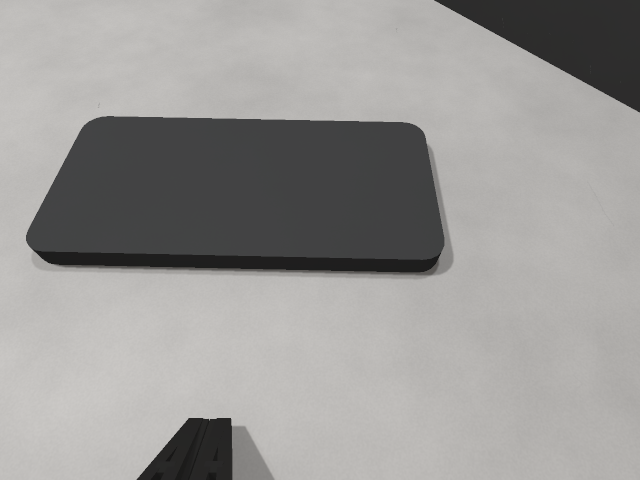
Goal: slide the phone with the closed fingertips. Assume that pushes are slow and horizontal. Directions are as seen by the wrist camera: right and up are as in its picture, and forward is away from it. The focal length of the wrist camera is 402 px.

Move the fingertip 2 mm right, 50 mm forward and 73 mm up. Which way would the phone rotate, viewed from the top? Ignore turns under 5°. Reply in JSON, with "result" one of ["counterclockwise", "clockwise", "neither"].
{"result": "neither"}
